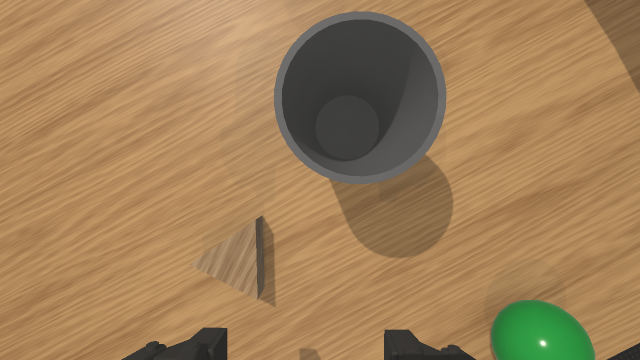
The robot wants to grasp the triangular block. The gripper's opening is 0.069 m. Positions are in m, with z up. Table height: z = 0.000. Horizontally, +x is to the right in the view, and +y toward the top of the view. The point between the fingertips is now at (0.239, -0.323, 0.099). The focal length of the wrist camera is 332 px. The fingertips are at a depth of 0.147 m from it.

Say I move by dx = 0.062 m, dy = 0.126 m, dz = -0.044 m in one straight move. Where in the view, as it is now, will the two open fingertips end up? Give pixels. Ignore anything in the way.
(359, 84) and (483, 83)

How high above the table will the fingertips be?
0.055 m

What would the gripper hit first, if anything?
The cup

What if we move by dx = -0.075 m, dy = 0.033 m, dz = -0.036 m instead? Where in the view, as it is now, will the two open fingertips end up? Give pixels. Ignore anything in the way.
(112, 252) and (236, 253)

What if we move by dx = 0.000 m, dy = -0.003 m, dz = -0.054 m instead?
(254, 305) and (368, 306)

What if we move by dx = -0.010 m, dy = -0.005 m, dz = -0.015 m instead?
(216, 340) and (357, 342)

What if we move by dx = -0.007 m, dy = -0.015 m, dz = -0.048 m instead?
(241, 329) and (358, 330)

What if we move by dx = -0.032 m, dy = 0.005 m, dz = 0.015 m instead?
(135, 352) and (308, 354)

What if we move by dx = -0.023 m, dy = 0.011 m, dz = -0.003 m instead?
(178, 318) and (330, 320)

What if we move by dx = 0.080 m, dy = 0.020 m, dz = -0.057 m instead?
(386, 266) and (501, 267)
